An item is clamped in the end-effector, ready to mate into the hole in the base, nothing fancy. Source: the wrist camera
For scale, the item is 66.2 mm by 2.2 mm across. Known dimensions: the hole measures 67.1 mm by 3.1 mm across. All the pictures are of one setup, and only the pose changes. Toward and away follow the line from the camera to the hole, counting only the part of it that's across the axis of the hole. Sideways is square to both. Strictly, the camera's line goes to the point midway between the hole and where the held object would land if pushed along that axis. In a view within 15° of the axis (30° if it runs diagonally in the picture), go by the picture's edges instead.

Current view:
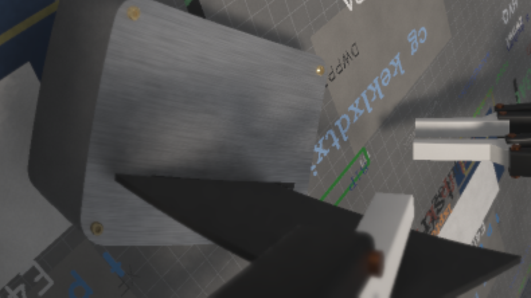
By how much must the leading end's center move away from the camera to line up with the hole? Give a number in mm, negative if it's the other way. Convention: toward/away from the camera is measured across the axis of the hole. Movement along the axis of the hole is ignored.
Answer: 13.7
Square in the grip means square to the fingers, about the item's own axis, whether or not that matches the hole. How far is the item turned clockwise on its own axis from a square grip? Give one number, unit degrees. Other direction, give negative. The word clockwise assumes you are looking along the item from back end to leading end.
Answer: 22
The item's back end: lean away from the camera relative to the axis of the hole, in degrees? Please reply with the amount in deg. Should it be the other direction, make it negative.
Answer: 0
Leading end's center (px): [200, 182]
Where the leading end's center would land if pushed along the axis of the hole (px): [198, 181]
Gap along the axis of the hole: 0.9 mm

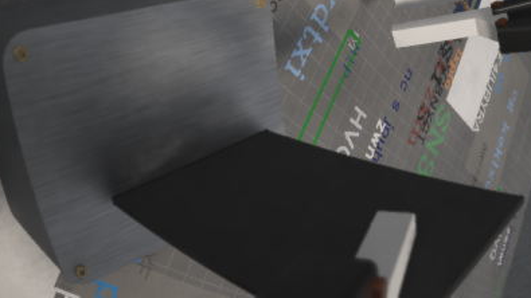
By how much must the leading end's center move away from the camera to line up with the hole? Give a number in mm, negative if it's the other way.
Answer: 0.3
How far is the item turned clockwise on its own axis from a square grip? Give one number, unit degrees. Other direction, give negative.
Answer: -2
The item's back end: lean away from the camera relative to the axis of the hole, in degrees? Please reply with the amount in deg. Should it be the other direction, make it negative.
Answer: 0
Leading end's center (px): [198, 165]
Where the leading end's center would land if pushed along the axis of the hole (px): [196, 164]
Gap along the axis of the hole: 0.9 mm

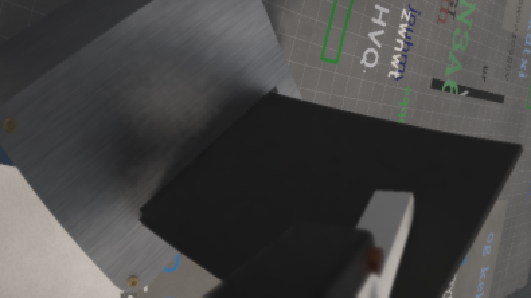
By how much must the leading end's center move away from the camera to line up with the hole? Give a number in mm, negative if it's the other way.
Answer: 1.0
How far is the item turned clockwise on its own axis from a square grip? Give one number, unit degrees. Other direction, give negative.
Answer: -25
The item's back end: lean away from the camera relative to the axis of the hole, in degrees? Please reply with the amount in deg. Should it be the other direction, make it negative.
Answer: -3
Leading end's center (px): [208, 154]
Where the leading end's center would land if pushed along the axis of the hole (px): [207, 153]
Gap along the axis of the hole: 0.8 mm

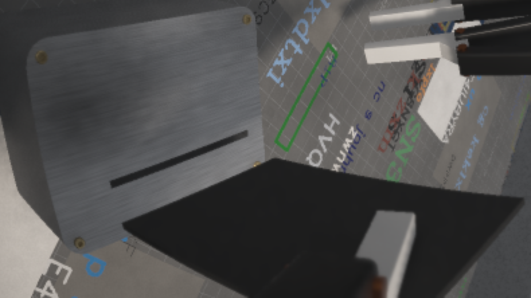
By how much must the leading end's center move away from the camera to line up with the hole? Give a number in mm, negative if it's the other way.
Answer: 9.8
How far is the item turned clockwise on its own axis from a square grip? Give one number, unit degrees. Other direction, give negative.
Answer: 0
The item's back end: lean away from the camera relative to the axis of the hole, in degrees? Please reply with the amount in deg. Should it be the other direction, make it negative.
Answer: -7
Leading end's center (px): [205, 191]
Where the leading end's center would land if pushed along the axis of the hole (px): [158, 163]
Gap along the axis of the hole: 27.5 mm

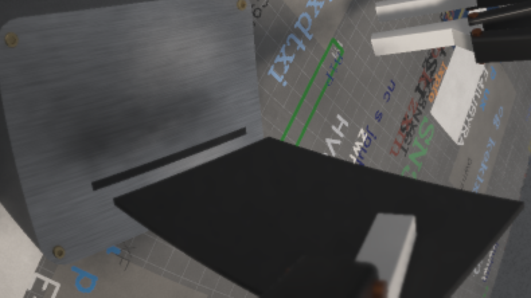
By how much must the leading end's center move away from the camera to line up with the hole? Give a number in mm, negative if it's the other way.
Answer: 0.0
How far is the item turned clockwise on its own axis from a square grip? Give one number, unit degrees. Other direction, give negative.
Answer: 0
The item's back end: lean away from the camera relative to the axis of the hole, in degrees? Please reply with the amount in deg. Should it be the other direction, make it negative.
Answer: 0
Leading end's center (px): [198, 168]
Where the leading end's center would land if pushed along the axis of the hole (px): [175, 157]
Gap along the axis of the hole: 12.8 mm

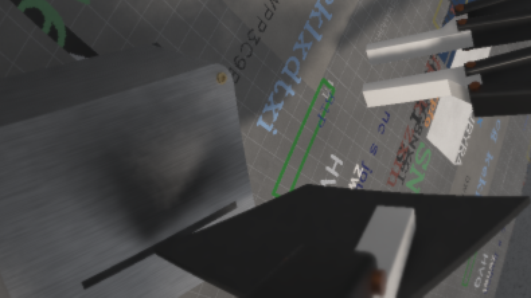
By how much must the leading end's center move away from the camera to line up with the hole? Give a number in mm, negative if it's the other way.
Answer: -17.1
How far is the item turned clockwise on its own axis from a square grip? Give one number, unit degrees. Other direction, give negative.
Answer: -1
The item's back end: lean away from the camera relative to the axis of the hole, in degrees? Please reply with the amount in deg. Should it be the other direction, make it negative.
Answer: -17
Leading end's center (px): [236, 217]
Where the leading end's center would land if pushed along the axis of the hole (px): [222, 211]
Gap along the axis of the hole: 7.5 mm

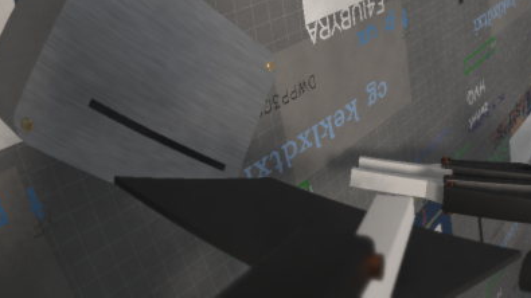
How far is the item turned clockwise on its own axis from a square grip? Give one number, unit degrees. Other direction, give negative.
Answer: 20
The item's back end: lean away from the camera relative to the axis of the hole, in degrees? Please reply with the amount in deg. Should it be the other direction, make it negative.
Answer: 0
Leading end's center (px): [200, 181]
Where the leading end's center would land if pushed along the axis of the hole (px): [155, 157]
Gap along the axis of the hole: 26.9 mm

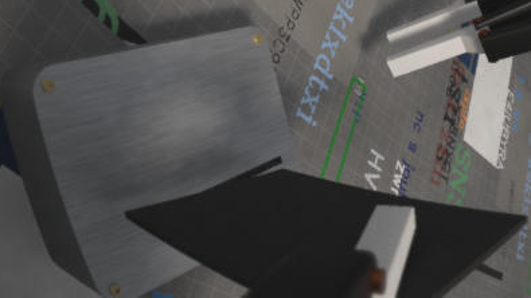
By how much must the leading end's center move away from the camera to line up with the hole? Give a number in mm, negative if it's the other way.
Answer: 8.2
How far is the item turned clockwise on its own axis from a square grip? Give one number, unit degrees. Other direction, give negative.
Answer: 6
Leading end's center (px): [211, 192]
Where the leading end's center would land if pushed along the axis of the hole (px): [197, 189]
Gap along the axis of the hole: 7.9 mm
